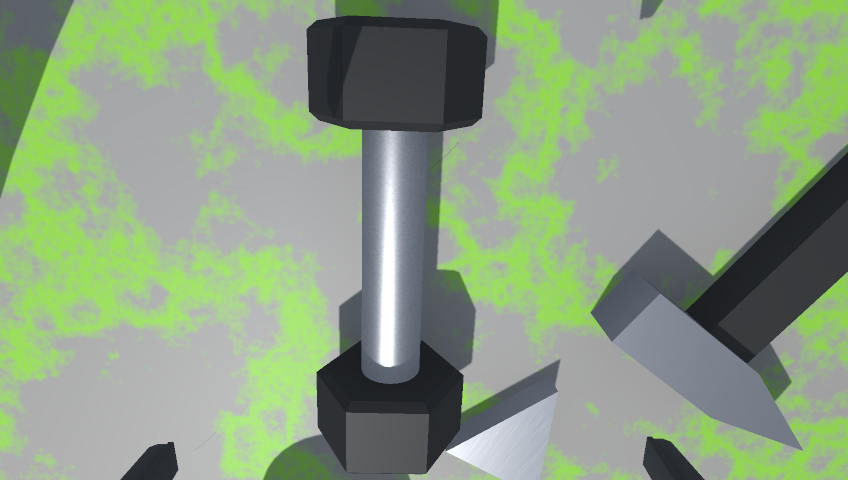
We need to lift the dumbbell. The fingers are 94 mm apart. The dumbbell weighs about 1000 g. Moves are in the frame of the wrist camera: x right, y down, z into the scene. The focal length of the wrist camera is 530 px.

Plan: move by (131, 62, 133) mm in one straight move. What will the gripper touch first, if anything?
Nothing

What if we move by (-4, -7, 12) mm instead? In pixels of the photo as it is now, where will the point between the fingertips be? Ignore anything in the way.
(395, 402)

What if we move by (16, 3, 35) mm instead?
(476, 410)

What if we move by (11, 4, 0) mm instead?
(465, 472)

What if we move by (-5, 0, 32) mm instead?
(395, 404)

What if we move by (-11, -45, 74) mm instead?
(386, 233)

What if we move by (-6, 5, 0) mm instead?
(380, 477)
